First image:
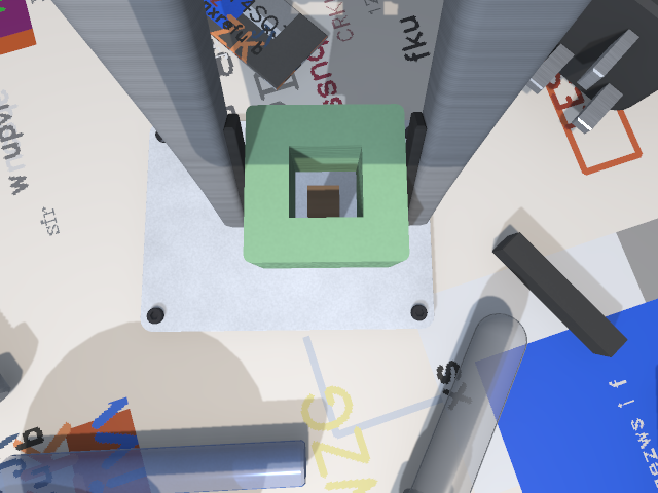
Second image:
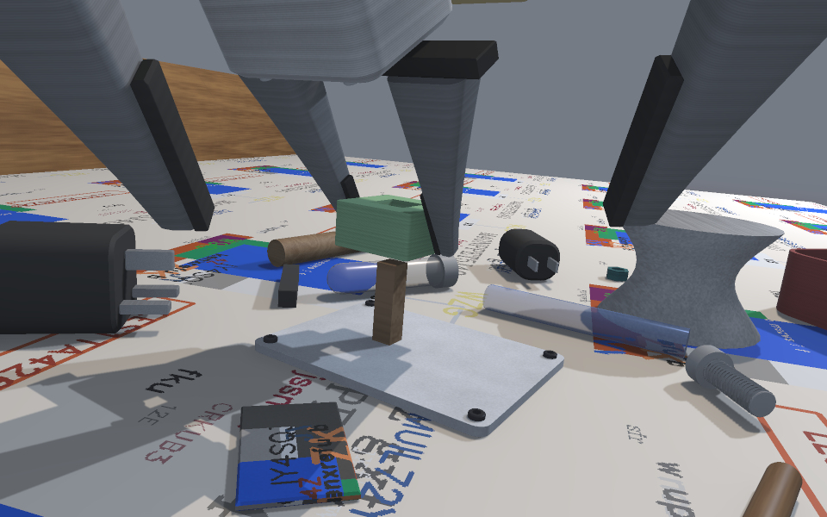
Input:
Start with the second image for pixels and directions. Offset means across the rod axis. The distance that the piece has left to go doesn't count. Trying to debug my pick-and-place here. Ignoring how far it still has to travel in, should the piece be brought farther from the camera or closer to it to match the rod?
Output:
Closer
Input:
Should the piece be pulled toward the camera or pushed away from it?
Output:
pulled
